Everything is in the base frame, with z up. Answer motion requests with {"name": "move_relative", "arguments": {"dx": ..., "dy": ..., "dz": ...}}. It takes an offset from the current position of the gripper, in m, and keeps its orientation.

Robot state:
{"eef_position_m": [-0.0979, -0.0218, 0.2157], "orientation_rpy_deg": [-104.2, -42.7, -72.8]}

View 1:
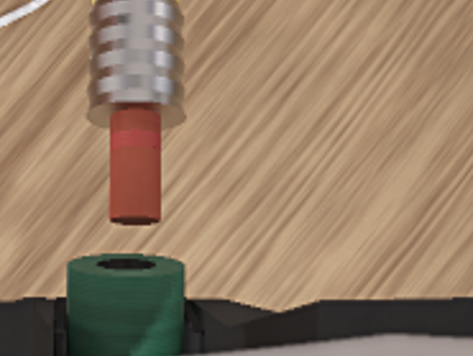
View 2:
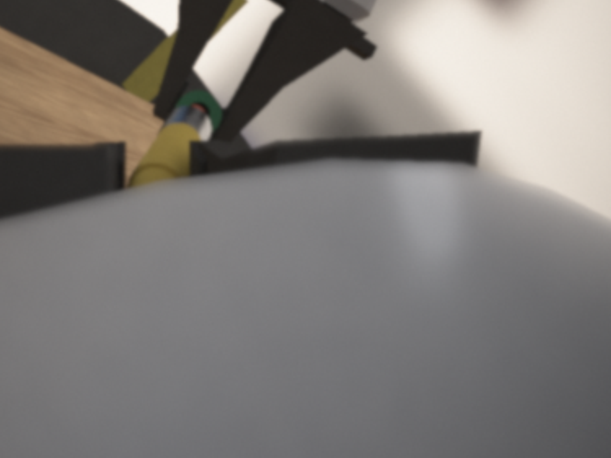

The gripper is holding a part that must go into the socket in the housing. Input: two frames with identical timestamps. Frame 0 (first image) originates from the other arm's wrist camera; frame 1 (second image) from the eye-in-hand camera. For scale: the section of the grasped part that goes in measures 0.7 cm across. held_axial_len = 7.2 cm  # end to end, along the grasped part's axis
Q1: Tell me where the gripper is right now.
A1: [-0.0979, -0.0218, 0.2157]
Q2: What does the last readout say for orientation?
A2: [-104.2, -42.7, -72.8]
